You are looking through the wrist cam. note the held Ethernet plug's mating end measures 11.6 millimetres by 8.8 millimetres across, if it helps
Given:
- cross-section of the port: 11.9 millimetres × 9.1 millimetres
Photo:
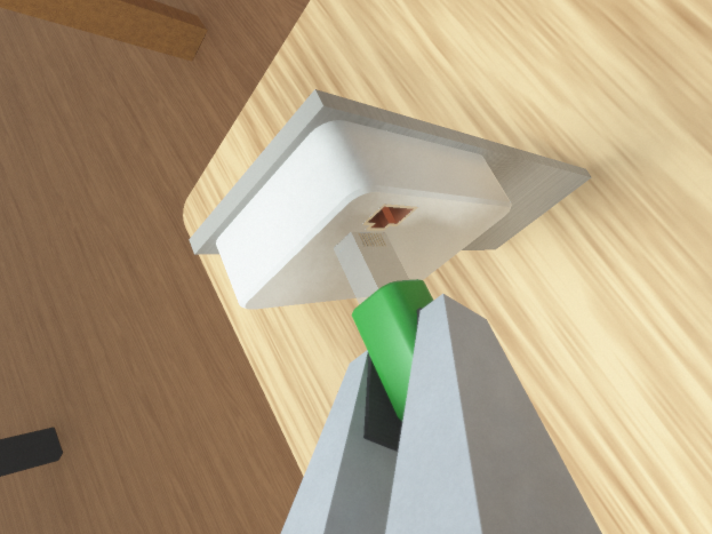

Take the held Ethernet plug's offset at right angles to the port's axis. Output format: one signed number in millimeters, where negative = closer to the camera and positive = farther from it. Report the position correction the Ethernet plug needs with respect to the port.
13.9
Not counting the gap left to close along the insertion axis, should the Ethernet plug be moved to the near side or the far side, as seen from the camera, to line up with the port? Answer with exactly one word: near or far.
far
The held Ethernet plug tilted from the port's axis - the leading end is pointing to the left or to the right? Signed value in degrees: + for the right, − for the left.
0
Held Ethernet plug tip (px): [359, 239]
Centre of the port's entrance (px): [390, 215]
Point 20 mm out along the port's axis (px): [425, 281]
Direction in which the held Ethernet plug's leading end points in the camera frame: [-0.45, -0.83, 0.33]
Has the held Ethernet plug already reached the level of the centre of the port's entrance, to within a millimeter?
No
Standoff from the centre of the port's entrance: 8.0 mm
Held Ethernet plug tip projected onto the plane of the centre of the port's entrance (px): [345, 211]
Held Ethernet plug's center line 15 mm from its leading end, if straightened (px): [387, 296]
